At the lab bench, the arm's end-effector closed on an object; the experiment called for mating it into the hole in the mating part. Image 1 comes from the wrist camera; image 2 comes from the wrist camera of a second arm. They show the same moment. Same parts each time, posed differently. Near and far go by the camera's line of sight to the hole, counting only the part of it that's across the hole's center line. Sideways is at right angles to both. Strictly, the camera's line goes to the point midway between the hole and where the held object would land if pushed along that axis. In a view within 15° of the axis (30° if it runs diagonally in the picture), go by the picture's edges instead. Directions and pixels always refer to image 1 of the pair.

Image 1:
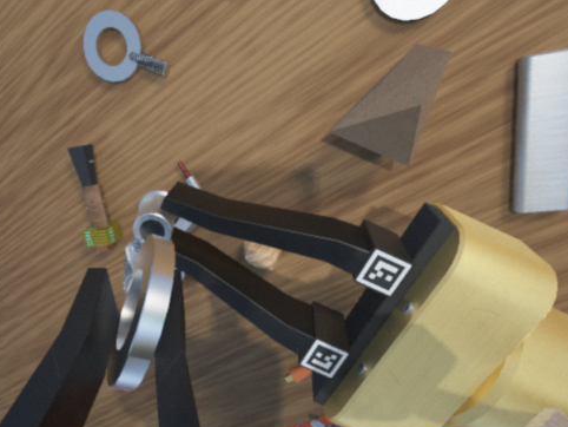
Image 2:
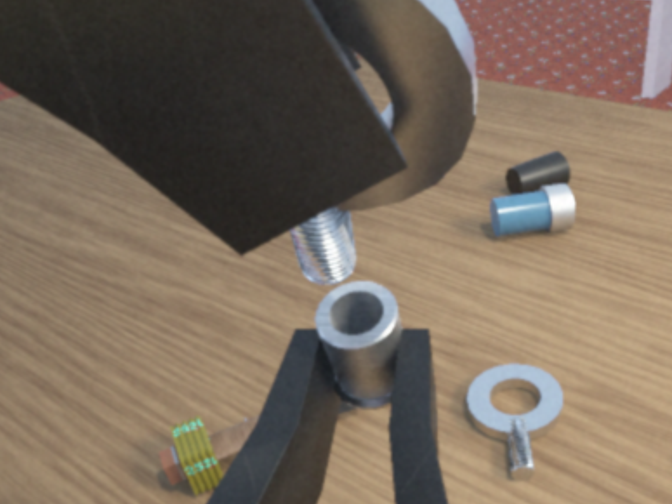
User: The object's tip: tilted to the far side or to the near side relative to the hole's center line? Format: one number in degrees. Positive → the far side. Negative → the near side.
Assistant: +7

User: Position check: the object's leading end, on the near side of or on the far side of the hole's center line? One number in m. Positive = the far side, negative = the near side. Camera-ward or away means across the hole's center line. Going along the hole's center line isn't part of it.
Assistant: +0.0033
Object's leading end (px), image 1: (138, 250)

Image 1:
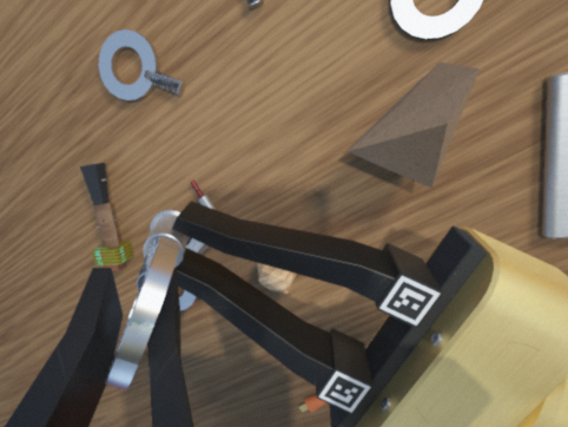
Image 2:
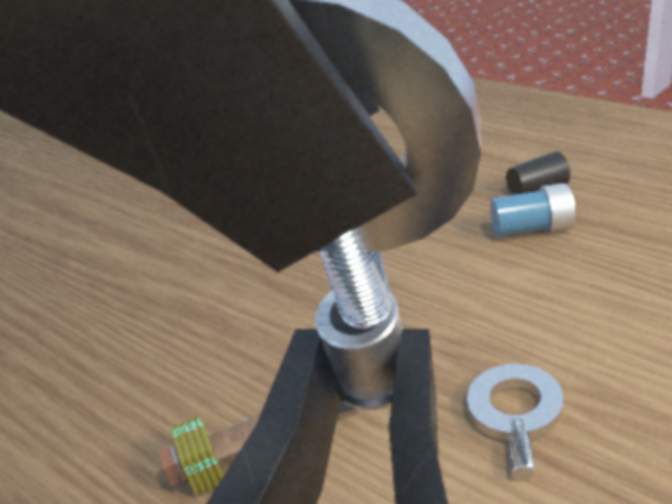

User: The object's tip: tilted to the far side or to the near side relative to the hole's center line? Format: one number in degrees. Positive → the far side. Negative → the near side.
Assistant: +1

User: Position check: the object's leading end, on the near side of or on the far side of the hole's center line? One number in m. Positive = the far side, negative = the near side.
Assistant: -0.0019
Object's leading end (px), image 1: (162, 248)
